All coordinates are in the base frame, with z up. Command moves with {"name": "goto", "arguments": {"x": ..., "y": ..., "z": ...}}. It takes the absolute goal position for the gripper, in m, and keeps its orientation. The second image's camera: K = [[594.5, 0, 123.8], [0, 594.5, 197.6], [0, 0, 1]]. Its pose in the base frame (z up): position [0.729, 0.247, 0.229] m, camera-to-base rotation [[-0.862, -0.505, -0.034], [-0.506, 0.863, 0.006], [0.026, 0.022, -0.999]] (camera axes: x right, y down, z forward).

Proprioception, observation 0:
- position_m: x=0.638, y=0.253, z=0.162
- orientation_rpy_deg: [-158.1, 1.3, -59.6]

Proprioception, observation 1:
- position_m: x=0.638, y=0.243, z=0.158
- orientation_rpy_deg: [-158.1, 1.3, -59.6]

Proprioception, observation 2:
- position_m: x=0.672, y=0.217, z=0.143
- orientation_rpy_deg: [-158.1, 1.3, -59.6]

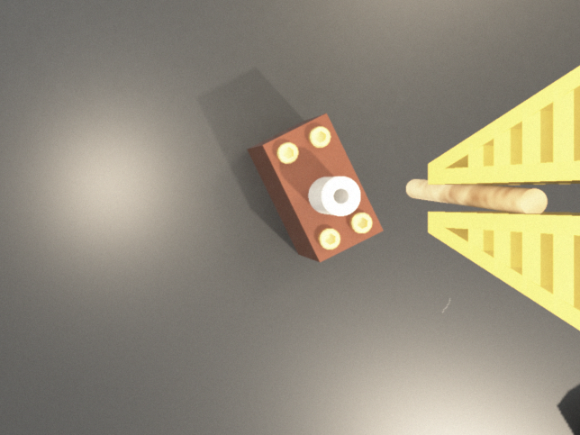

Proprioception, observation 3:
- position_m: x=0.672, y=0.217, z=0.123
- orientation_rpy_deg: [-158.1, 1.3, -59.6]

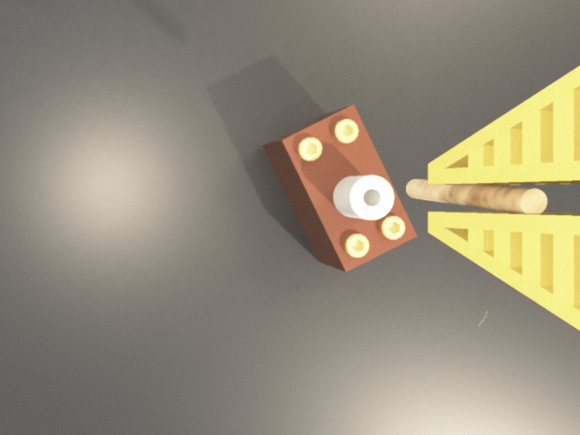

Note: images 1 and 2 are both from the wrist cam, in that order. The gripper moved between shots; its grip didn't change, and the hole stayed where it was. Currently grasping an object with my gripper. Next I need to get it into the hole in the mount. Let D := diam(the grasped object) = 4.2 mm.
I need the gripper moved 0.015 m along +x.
{"name": "goto", "arguments": {"x": 0.687, "y": 0.217, "z": 0.123}}
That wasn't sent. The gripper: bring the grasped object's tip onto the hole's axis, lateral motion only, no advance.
{"name": "goto", "arguments": {"x": 0.671, "y": 0.219, "z": 0.123}}
